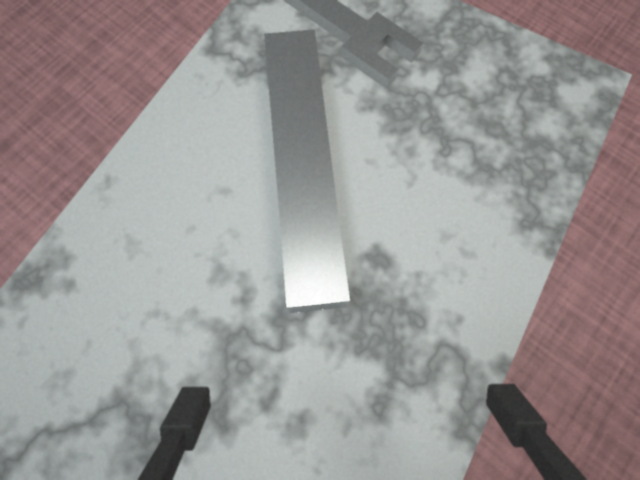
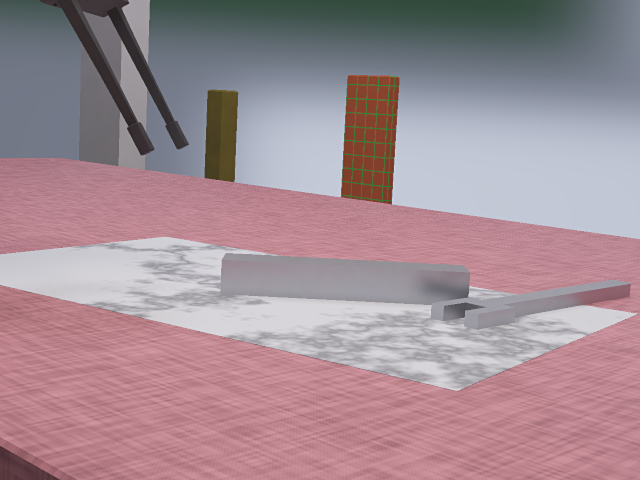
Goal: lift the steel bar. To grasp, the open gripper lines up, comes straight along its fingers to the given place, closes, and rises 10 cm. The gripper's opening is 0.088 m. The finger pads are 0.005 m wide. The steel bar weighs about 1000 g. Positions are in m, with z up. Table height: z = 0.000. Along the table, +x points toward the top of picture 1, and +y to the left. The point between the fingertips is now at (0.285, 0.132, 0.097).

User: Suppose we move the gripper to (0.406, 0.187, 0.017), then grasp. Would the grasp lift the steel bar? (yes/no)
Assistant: no

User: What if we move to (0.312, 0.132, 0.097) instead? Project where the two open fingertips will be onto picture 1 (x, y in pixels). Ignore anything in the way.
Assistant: (216, 313) and (477, 311)

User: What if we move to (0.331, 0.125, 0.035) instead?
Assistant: (262, 291) and (442, 290)

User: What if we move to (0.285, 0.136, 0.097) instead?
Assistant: (196, 397) and (472, 394)

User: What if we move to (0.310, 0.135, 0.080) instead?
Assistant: (218, 325) and (452, 323)

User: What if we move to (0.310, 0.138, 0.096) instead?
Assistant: (200, 318) and (459, 316)

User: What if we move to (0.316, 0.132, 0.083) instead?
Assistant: (225, 306) and (462, 305)

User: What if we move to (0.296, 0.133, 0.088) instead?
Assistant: (216, 364) and (470, 361)
